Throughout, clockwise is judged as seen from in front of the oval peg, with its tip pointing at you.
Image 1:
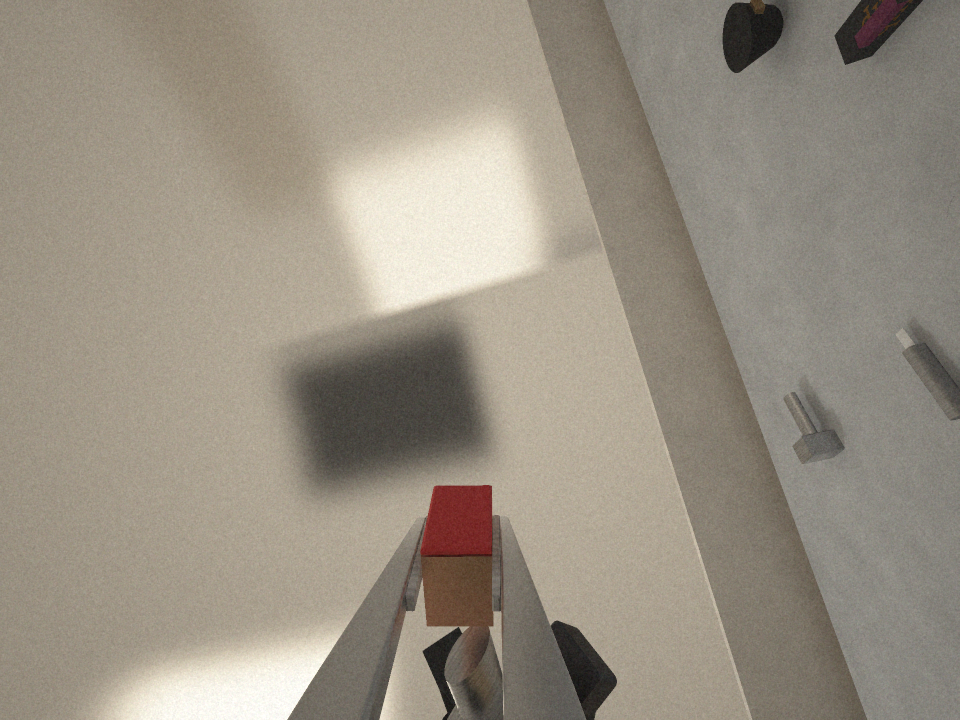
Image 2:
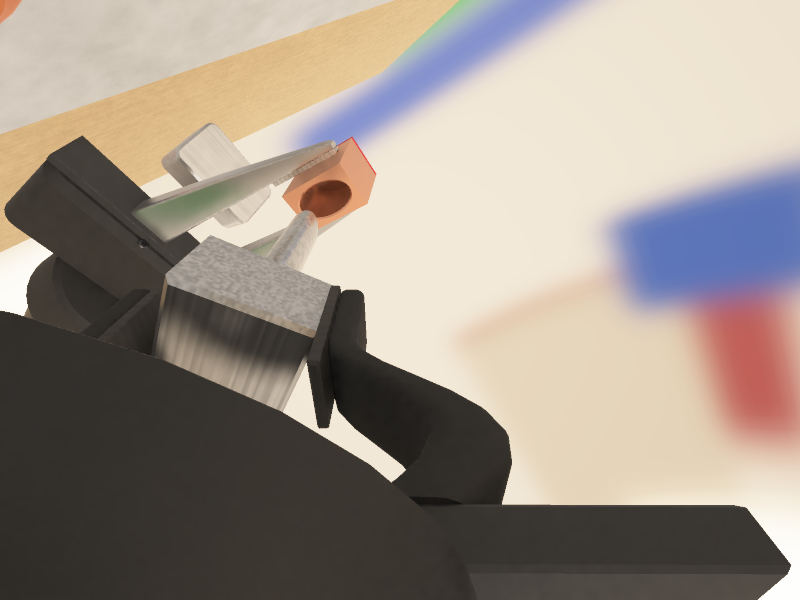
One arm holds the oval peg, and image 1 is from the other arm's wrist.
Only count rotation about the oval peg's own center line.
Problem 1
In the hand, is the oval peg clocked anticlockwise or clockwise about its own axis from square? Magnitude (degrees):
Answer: anticlockwise, 26°
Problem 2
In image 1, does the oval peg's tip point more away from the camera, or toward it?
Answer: toward
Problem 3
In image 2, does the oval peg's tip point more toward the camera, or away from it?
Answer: away
